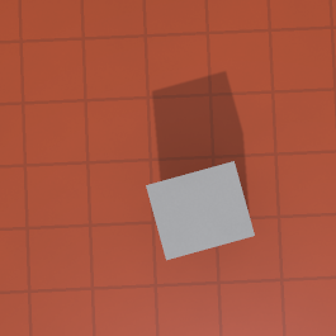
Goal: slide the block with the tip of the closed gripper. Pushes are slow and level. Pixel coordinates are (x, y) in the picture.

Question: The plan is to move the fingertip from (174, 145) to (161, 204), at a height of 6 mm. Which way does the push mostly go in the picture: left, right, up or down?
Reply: down

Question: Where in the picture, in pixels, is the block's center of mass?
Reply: (203, 211)

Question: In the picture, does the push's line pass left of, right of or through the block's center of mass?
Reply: Left of it

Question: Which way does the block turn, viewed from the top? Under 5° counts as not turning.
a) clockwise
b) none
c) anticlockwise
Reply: c
